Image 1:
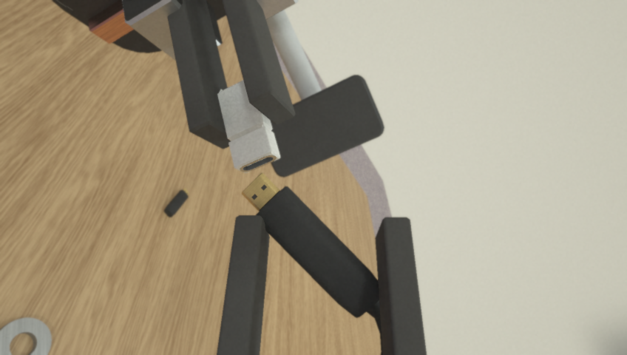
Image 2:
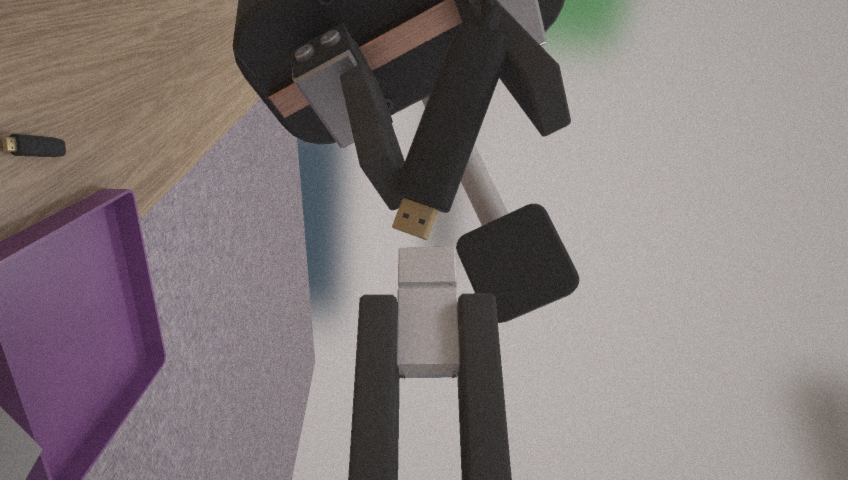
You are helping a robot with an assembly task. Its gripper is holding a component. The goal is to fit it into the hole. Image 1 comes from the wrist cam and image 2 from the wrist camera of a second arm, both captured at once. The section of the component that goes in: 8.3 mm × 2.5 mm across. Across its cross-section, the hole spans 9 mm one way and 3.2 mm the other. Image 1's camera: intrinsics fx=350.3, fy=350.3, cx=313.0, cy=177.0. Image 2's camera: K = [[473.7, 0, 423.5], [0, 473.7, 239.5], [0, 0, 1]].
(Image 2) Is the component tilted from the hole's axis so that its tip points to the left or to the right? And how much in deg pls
Left, 21 degrees
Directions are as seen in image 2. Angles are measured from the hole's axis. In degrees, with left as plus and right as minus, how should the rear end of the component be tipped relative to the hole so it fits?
+21°
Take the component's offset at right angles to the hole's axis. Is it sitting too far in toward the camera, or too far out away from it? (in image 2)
Too far in toward the camera
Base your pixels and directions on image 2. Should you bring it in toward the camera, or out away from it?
Out away from it
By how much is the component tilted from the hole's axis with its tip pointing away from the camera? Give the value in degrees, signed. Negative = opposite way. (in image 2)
27
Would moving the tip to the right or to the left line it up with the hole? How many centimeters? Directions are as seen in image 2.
Right, 0.37 cm
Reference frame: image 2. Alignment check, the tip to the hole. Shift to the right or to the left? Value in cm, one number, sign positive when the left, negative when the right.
-0.37
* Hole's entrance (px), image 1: x=258, y=163
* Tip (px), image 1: x=251, y=182
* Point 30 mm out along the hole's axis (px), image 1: x=286, y=274
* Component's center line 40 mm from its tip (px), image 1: x=354, y=287
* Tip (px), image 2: x=409, y=234
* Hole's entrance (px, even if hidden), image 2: x=426, y=252
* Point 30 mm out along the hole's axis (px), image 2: x=425, y=142
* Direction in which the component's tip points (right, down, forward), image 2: [-0.35, 0.94, -0.04]
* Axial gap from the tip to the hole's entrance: 0.40 cm
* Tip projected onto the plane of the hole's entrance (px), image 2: x=409, y=250
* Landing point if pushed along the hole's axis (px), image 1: x=248, y=169
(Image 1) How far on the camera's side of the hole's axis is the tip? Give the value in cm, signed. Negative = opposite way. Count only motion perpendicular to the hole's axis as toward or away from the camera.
-0.24
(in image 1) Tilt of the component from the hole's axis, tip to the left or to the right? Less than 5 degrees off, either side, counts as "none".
Left
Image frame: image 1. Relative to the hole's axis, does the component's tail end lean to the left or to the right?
Right
